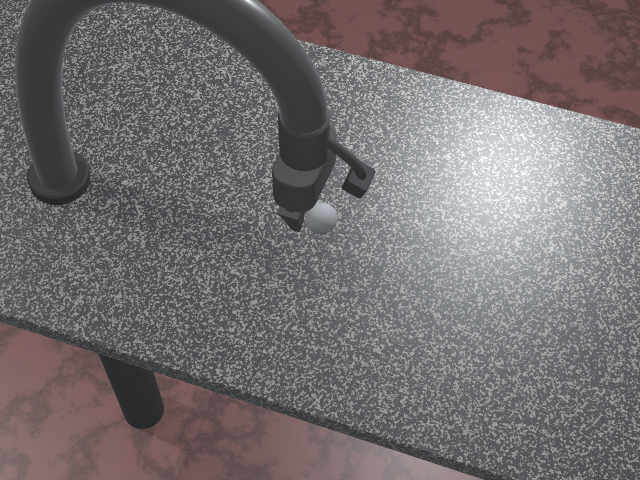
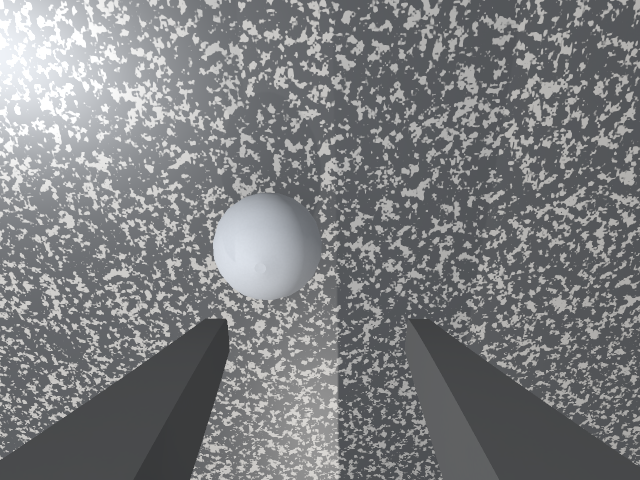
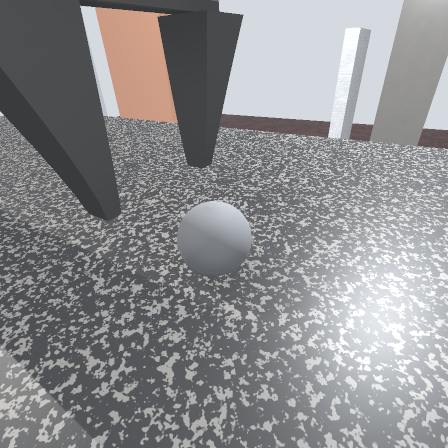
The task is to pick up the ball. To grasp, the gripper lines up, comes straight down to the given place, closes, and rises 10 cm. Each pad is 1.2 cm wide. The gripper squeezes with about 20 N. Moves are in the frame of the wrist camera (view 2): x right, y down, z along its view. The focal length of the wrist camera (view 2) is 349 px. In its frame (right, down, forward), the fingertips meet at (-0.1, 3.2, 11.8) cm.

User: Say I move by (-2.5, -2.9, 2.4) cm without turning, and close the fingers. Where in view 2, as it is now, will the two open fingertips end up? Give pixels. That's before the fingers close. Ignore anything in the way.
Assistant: (182, 247) and (330, 247)

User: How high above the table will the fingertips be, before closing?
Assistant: 3.0 cm

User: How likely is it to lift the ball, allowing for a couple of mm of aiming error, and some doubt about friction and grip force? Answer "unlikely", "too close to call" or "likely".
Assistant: too close to call

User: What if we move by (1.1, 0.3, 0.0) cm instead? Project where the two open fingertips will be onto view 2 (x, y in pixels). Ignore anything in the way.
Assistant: (262, 342) and (439, 342)

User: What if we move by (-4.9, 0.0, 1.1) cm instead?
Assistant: (104, 325) and (266, 325)

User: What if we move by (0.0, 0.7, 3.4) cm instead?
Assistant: (249, 327) and (386, 328)

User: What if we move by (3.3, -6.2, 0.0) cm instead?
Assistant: (325, 149) and (502, 150)

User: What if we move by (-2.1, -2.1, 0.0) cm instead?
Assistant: (167, 272) and (345, 272)

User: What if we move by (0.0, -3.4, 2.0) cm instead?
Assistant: (241, 232) and (393, 233)

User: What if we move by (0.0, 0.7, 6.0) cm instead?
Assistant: (259, 314) and (377, 315)

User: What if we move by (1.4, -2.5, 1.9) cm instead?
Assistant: (276, 257) and (429, 257)
